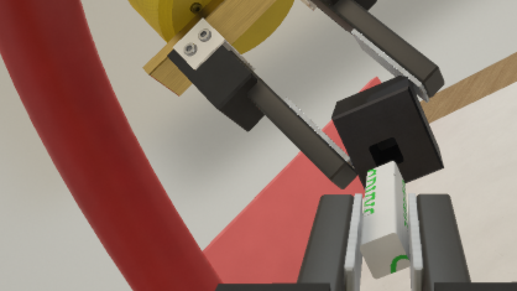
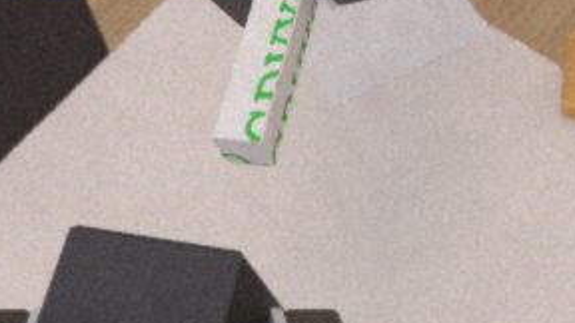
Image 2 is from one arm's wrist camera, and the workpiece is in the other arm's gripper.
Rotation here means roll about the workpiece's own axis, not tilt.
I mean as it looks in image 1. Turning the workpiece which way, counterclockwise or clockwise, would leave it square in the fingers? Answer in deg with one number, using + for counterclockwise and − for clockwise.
-22.4
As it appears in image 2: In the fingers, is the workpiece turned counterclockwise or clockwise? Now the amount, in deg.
clockwise, 22.4°
